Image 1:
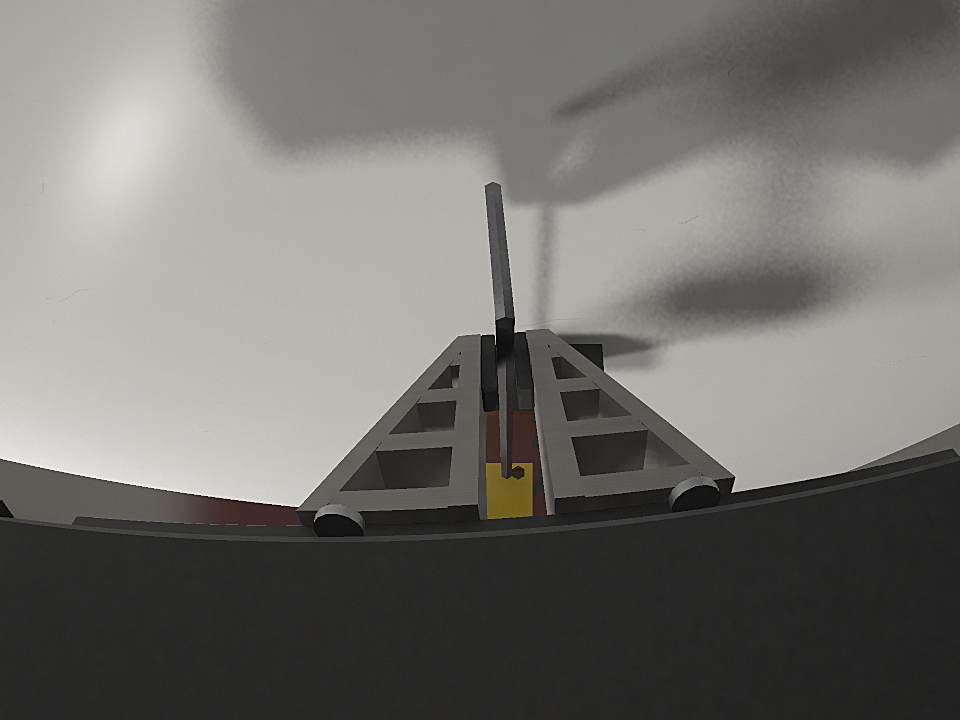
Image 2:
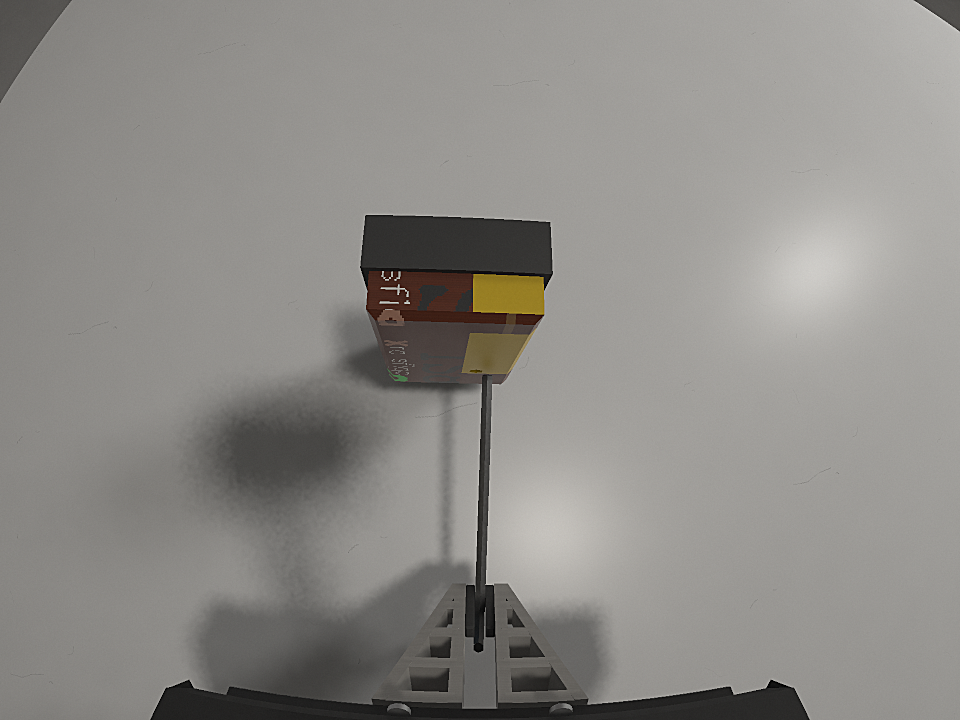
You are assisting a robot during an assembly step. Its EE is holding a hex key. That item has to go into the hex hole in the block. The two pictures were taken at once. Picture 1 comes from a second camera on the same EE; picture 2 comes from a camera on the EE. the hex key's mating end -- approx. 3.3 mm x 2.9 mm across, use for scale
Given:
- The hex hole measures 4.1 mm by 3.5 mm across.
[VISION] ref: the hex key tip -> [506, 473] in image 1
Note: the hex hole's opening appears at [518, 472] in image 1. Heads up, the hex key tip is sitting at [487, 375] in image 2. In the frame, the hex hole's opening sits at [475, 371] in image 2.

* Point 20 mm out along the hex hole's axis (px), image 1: [518, 455]
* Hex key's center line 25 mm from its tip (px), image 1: [506, 441]
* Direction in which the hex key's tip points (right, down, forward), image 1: [0.05, 0.49, 0.87]
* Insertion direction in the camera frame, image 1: [0.07, 0.41, 0.91]
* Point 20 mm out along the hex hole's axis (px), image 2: [475, 441]
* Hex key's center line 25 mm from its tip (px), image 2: [484, 464]
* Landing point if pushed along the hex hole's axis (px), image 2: [487, 371]
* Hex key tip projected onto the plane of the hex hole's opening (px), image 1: [506, 474]

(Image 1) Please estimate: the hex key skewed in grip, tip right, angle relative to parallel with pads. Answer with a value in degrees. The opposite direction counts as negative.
-2

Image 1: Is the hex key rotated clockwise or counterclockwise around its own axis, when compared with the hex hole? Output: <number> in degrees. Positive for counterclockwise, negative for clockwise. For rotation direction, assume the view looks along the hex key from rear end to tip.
5

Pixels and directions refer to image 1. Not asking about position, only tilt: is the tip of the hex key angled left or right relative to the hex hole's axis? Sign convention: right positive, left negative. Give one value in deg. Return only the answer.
-1

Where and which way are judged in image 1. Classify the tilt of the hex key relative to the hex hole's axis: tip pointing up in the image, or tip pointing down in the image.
Down

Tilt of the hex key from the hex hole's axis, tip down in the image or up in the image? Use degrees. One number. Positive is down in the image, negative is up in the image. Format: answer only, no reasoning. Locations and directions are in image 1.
5

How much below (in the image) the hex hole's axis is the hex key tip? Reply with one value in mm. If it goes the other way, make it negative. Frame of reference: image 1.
0.5
